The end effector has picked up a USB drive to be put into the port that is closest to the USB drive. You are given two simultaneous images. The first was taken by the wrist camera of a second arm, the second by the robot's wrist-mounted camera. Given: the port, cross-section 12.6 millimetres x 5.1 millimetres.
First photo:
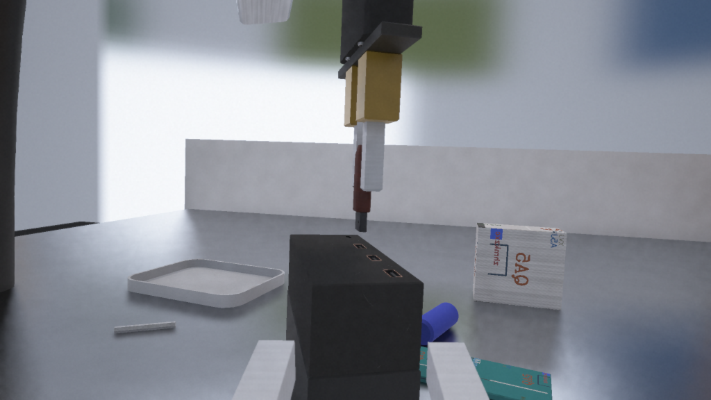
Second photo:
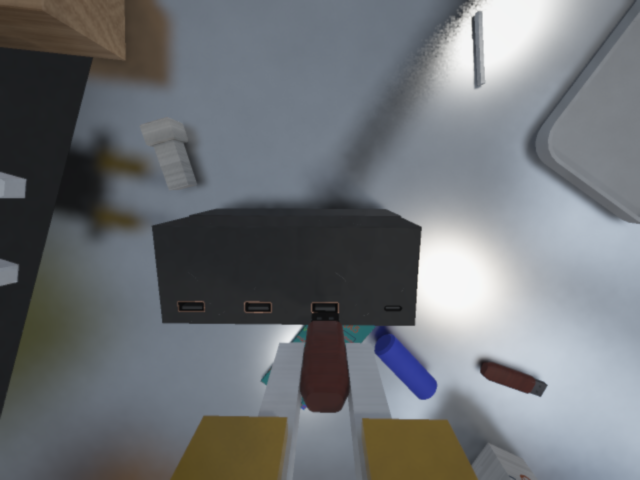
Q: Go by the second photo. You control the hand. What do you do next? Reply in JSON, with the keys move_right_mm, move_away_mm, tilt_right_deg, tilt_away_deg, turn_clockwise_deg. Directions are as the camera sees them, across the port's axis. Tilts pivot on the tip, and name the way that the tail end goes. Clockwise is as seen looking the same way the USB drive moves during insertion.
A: {"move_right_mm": 0.0, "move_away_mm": -0.2, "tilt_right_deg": 0, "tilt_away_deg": 0, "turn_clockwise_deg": 0}
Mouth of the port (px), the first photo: (359, 246)
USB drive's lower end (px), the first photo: (360, 230)
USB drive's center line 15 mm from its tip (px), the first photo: (361, 206)
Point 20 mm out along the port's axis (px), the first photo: (361, 214)
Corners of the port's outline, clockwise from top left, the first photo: (353, 244), (361, 244), (366, 248), (358, 248)
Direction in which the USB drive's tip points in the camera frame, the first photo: [-0.04, 1.00, 0.07]
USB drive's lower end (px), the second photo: (325, 317)
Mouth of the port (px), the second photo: (325, 307)
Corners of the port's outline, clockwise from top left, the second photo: (312, 302), (338, 303), (338, 312), (312, 312)
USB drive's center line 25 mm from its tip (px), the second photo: (325, 348)
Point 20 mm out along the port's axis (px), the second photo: (325, 328)
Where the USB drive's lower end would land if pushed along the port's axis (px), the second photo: (325, 308)
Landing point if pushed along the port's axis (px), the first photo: (359, 246)
